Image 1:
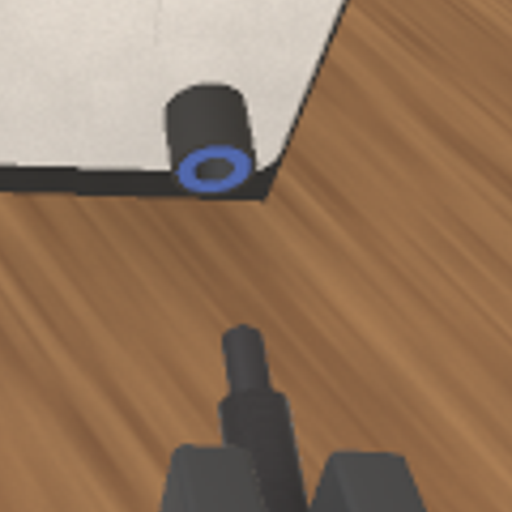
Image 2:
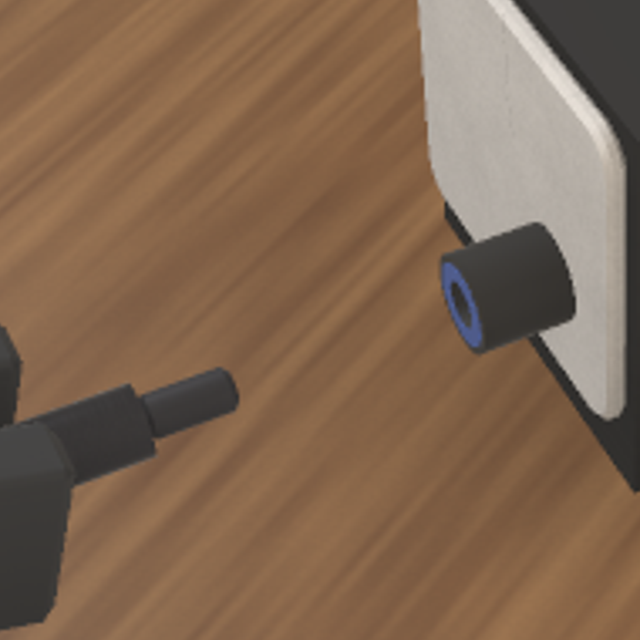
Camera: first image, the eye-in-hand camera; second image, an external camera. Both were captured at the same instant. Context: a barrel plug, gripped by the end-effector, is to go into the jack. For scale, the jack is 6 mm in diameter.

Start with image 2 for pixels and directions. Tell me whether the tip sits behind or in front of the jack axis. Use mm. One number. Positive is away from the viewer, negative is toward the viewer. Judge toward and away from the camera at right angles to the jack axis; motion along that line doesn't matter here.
-0.1

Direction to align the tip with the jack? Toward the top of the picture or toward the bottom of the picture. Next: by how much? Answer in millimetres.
Down, 0.1 mm
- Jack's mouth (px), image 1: (213, 169)
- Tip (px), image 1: (240, 332)
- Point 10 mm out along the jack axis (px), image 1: (222, 222)
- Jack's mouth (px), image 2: (461, 304)
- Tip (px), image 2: (233, 386)
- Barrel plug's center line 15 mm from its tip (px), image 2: (107, 432)
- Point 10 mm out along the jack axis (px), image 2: (384, 332)
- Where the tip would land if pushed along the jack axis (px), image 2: (461, 303)
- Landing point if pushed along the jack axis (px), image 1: (214, 169)

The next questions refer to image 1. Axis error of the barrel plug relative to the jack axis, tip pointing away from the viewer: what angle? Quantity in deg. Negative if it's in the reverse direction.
0.2
